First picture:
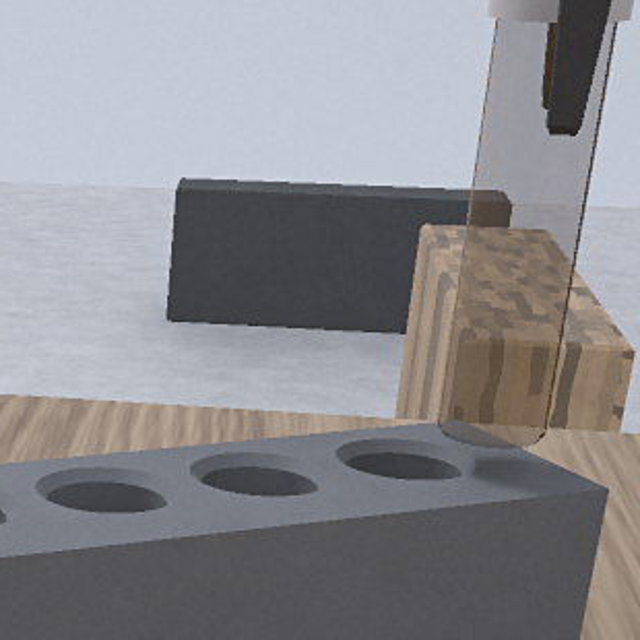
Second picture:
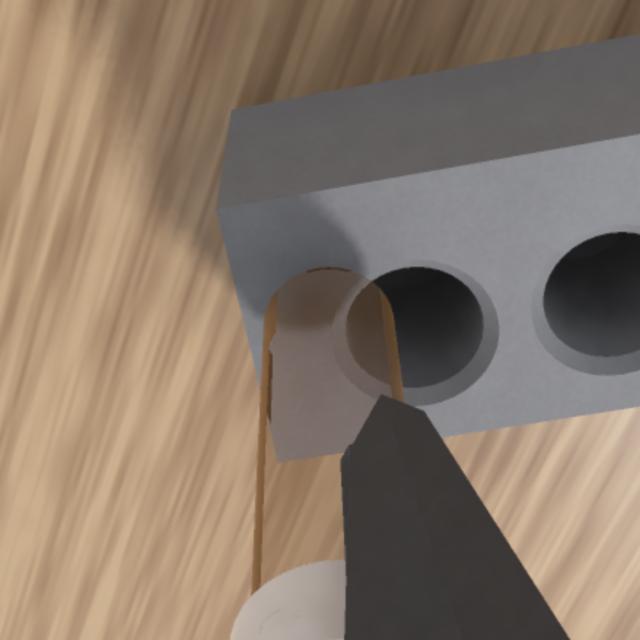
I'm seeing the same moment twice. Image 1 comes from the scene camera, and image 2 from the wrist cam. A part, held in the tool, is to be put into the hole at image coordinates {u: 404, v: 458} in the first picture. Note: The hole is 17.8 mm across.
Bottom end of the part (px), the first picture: (490, 433)
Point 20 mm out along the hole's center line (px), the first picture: (422, 331)
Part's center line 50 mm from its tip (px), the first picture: (545, 90)
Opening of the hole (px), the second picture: (415, 335)
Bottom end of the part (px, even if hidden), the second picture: (328, 322)
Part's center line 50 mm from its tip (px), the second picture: (339, 577)
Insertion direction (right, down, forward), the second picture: [0.01, -0.52, 0.85]
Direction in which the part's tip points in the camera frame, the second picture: [0.00, -0.51, 0.86]
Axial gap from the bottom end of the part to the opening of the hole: 0.0051 m
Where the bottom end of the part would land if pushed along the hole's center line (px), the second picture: (328, 303)
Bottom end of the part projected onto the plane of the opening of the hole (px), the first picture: (485, 465)
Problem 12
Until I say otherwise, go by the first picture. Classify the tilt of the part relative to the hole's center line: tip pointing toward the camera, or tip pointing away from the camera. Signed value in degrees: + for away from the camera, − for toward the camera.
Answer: 1.0
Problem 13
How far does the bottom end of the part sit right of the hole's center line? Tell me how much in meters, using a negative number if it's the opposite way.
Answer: 0.0120
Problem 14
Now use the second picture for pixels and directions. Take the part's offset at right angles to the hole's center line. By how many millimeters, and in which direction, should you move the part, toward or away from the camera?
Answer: 5.6 mm away from the camera
